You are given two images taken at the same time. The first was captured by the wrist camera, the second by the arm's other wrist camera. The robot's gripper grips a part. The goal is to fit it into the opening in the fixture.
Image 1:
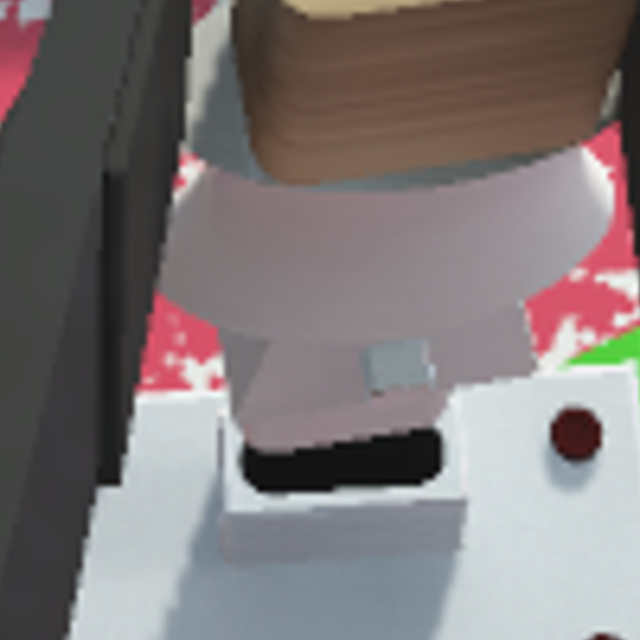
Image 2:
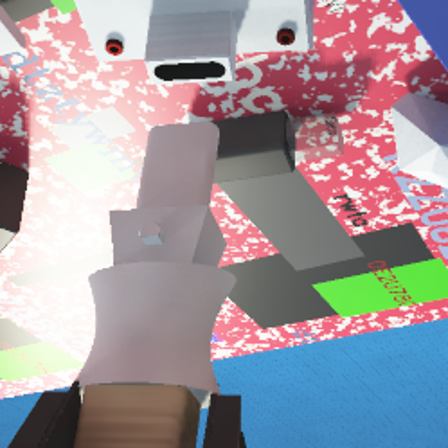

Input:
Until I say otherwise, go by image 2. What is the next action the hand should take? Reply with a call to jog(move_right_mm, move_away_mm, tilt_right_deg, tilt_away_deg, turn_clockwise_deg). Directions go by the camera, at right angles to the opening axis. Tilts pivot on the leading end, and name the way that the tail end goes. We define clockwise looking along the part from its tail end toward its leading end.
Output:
jog(0.0, 2.0, 3, -1, 6)
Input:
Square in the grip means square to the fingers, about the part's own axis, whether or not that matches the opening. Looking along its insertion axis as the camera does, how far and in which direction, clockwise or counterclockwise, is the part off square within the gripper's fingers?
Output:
It's 13° counterclockwise off square in the fingers.
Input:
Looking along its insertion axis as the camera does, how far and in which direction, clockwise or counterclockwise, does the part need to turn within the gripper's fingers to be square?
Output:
It needs to turn 13° clockwise in the fingers.
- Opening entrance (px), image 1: [342, 455]
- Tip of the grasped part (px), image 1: [341, 408]
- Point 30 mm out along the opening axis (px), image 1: [350, 312]
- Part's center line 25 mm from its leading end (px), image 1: [369, 278]
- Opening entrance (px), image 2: [189, 71]
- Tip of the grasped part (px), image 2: [184, 130]
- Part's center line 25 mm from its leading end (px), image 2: [167, 238]
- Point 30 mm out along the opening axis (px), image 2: [178, 192]
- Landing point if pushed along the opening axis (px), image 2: [190, 64]
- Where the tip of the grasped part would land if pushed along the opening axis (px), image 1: [337, 483]
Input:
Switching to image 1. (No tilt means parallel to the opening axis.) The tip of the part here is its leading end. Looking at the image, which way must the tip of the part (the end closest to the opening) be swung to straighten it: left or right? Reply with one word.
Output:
right
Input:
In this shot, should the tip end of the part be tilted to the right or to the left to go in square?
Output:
It should be tilted to the right.
